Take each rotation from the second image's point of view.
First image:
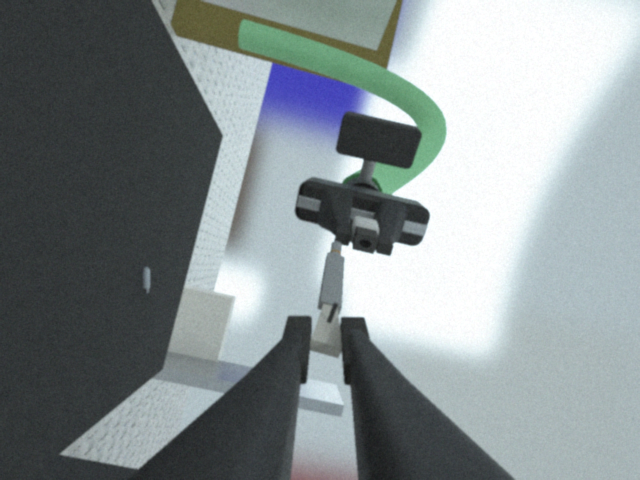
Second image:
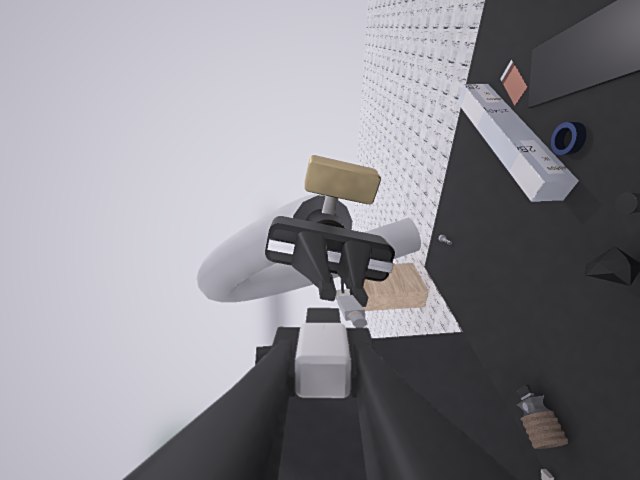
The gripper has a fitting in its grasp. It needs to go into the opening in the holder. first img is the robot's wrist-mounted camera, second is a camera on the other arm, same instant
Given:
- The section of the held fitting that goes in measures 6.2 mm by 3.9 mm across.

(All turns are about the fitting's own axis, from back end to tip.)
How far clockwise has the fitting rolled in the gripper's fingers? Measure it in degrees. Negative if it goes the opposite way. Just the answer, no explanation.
-15
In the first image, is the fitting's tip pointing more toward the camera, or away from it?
Away
